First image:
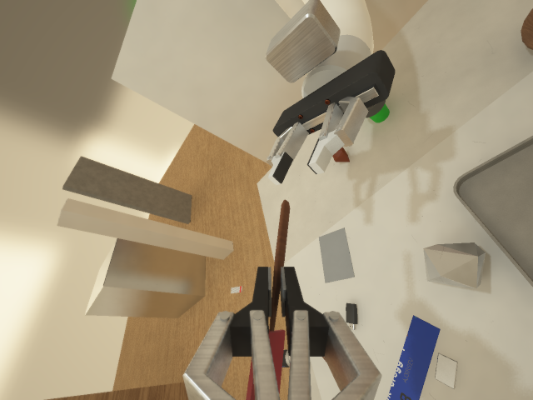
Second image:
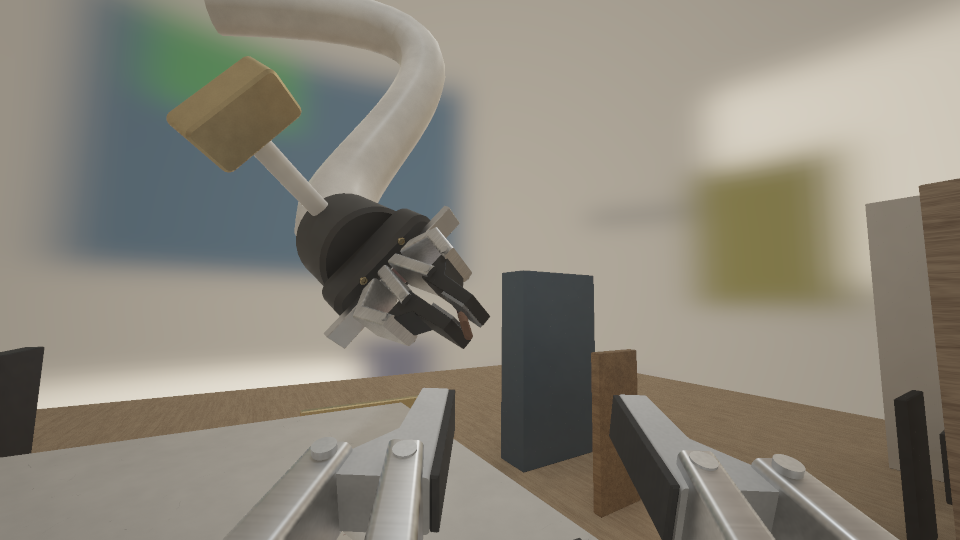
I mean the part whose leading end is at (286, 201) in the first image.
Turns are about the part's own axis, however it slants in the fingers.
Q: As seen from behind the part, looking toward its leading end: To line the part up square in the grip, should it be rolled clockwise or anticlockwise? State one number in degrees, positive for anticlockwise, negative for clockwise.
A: -32

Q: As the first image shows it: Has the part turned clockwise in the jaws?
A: No
